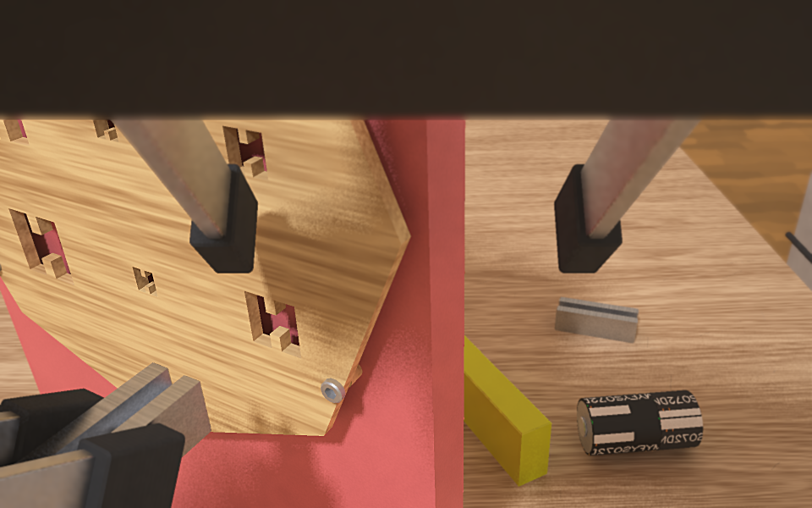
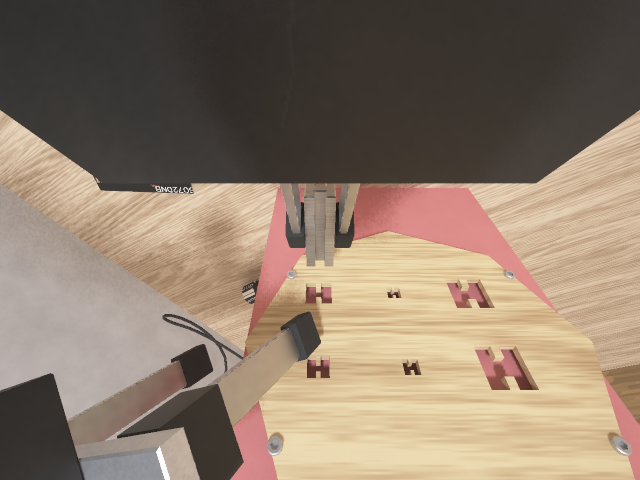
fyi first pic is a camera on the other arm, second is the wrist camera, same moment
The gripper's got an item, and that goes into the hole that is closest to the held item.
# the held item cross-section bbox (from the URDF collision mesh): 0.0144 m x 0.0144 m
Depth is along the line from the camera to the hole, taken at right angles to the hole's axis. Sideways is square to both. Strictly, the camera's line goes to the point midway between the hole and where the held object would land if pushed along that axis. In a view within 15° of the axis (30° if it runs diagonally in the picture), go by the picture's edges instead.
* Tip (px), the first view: (184, 394)
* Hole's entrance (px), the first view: (272, 324)
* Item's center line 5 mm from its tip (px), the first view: (167, 408)
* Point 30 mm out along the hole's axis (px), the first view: (188, 394)
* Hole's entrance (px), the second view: (318, 292)
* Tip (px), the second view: (319, 257)
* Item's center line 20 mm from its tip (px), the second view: (319, 230)
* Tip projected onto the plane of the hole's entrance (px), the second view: (320, 292)
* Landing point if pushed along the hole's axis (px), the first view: (270, 324)
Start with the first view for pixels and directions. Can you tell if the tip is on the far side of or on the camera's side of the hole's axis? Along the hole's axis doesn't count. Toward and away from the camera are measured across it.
Far side
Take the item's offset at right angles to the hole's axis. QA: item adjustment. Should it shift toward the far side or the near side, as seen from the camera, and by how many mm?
Near side, 0.8 mm
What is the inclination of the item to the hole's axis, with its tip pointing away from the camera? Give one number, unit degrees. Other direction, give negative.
0
